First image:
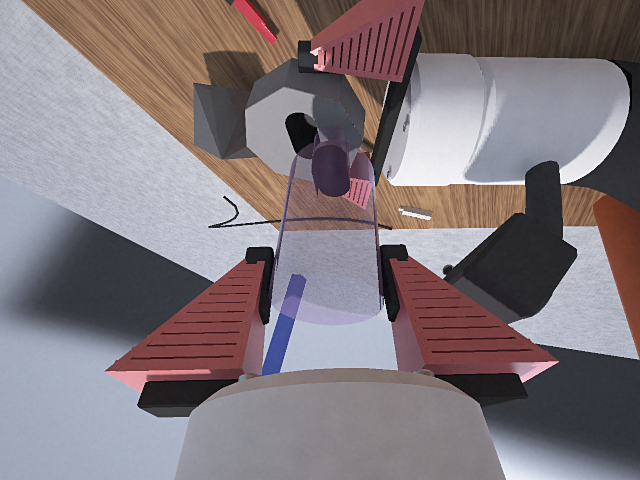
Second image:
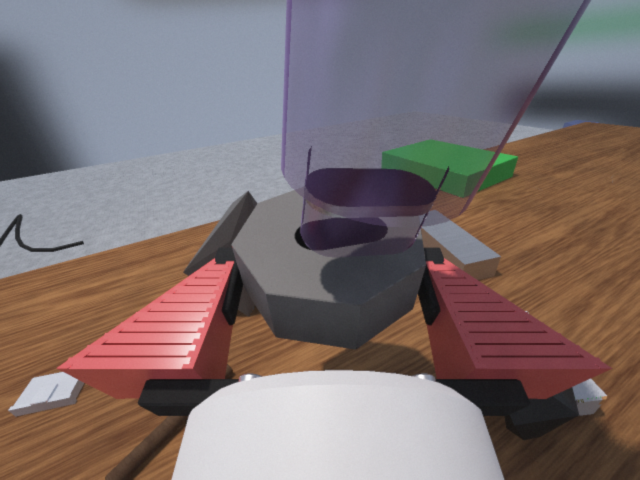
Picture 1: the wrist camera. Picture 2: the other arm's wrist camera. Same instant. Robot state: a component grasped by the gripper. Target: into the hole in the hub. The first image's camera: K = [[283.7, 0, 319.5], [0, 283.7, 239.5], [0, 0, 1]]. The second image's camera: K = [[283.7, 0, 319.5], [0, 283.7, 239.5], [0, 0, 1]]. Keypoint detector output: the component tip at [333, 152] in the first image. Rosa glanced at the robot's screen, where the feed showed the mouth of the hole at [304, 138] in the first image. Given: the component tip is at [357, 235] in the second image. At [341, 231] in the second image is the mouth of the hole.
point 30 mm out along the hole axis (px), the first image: [295, 184]
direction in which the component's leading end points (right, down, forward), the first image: [0.06, -0.81, 0.58]
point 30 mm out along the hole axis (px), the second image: [343, 141]
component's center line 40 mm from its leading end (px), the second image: [408, 61]
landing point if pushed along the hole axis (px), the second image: [355, 264]
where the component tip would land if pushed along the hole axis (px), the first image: [335, 136]
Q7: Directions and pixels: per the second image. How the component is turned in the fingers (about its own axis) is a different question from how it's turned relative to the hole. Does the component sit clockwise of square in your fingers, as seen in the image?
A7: No
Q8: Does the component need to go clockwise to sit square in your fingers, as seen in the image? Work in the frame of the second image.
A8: Yes
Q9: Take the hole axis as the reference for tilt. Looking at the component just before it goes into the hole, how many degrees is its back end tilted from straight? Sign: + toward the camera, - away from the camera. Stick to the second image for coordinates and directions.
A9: +3°
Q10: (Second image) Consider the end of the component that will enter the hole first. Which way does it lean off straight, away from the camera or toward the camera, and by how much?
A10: Away from the camera, 3°
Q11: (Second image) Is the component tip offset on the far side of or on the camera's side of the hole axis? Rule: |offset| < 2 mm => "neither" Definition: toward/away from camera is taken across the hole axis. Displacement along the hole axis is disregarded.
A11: camera's side
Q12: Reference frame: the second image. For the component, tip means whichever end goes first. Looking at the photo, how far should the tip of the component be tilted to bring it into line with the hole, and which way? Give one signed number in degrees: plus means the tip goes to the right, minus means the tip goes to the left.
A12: 9°
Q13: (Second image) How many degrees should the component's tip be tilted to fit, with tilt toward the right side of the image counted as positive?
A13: 9°
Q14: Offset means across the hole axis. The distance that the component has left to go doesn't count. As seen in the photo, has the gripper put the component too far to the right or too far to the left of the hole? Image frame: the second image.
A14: It has put it too far to the right.
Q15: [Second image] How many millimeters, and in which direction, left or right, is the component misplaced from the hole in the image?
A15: 5 mm, right
